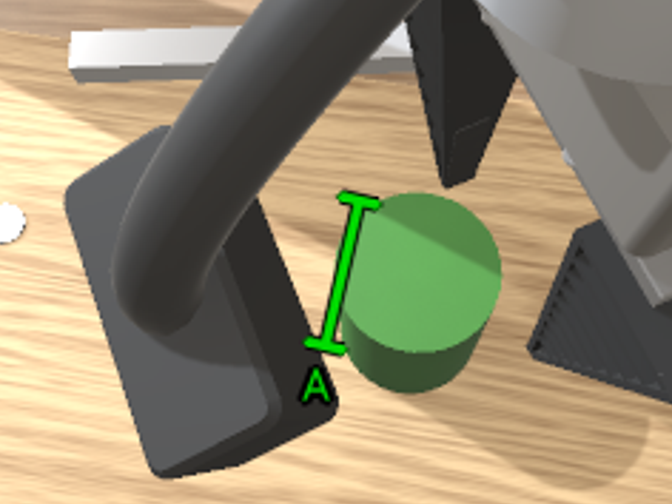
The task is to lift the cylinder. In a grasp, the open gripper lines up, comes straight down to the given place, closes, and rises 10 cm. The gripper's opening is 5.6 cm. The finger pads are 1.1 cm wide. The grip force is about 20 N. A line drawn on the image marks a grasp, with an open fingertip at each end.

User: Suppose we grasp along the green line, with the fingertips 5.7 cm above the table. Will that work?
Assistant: No
